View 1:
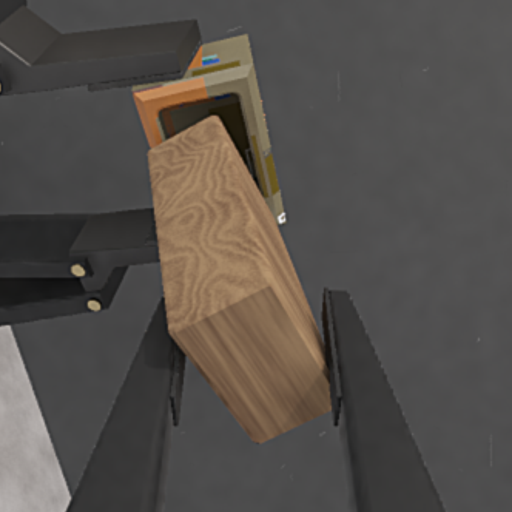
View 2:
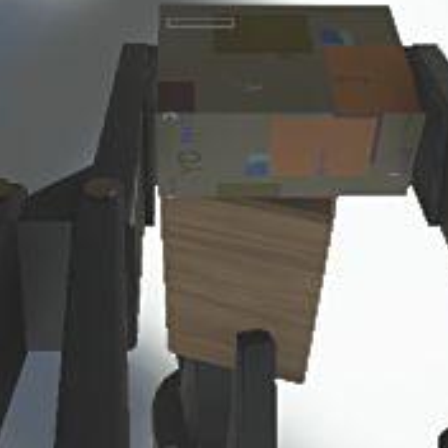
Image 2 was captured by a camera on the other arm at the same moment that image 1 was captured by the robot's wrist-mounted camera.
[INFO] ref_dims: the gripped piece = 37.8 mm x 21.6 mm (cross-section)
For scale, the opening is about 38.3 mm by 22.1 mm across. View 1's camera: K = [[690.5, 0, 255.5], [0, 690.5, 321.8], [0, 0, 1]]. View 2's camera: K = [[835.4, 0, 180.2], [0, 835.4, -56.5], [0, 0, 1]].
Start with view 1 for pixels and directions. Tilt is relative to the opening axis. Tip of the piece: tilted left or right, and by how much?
Left by 6°

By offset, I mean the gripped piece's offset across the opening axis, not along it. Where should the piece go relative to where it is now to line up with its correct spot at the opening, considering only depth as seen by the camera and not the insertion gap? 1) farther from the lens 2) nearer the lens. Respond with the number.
2

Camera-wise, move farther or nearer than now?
Nearer

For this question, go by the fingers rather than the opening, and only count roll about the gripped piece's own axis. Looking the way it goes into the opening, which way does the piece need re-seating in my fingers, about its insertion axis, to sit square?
Clockwise

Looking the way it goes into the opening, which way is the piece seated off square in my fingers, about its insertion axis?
Counterclockwise

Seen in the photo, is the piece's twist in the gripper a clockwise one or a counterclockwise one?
It's a counterclockwise twist.

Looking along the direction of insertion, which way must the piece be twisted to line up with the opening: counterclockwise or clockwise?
clockwise

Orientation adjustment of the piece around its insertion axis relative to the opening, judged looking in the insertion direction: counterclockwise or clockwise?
clockwise

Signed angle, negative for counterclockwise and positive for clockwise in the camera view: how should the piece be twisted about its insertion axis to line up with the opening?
14°

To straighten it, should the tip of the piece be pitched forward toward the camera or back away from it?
The tip should be pitched forward toward the camera.

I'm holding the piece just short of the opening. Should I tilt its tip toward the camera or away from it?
Toward the camera.
